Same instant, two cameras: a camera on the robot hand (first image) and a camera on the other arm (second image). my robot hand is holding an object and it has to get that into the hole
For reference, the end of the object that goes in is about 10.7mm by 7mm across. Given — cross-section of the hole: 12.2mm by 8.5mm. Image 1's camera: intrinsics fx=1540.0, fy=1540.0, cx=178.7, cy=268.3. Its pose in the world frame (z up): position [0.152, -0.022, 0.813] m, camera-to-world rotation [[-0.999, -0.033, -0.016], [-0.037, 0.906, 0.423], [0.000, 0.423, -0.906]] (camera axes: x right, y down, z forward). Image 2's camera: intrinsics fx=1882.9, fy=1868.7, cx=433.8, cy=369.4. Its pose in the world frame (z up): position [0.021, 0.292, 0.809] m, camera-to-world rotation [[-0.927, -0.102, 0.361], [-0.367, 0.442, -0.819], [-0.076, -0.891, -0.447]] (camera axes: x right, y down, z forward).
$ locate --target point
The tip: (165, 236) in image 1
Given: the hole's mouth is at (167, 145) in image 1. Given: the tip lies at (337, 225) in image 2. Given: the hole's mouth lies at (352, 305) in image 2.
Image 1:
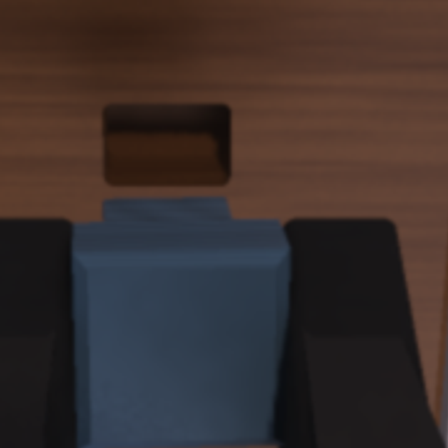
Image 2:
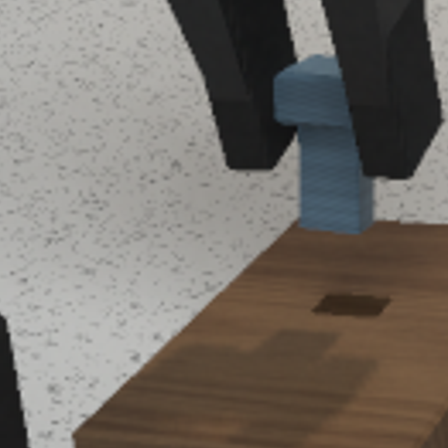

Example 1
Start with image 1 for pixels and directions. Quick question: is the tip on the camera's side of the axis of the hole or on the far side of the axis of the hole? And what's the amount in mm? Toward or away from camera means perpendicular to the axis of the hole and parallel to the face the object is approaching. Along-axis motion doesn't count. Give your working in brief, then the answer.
Image 1: tip at (165, 236), hole at (167, 145)
Image 2: tip at (337, 225), hole at (352, 305)
Let g be the gap along the axis, d the offset away from image 1's camera, and s the offset to the right in image 1
s ≈ 0.0 mm
In image 1 it looks 7.8 mm out along the axis: 0.35 g + 0.94 d = 7.8
In image 2 it looks 13.6 mm out along the axis: 0.91 g - 0.37 d - 0.18 s = 13.6
Solving: g = 15.9 mm, d = 2.4 mm
So: 2.4 mm to the far side
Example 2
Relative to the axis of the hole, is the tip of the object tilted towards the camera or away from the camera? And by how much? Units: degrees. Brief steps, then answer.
Tip at (165, 236)
20 mm back along its center line: (177, 320)
If it were straight, that would be at (162, 345)
The difference has a component of 24.4 px towards the camera
At about 12.0 px/mm, that's 24.4 / 12.0 = 2.0 mm
Its tail end leans asin(2.0 / 20) = 6° that way, so its tip points away from the camera
So: 6° away
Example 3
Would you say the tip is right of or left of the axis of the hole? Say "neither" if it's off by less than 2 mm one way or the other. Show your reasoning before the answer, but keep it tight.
Tip at (165, 236), hole at (167, 145)
Gap along the axis ≈ 15.9 mm
Pushed straight in, it lands at (166, 169)
Its miss has a component of 0.1 px left
Scale that way ≈ 10.51 px/mm
Offset = 0.1 / 10.51 = 0.0 mm
So: neither
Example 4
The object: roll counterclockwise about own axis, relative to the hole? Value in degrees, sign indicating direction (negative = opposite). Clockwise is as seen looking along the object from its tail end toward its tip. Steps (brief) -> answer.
Across its tip, its midline runs from (103, 237) to (227, 235)
Matched to the hole, that would run from (103, 237) to (227, 235)
So it's rolled about 0°
So: 0
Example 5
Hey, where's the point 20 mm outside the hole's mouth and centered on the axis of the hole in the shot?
(165, 229)
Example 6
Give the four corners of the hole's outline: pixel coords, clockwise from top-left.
(101, 102), (232, 102), (230, 187), (103, 187)
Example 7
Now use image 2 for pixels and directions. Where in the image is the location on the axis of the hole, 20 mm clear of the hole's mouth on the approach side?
(340, 197)
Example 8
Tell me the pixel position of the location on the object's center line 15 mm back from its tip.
(336, 137)
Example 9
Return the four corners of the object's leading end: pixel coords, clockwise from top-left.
(299, 227), (315, 215), (374, 222), (359, 234)
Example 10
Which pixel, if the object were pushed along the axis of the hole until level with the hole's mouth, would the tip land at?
(346, 311)
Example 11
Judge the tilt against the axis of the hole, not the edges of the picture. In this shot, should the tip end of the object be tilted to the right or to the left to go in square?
It should be tilted to the right.
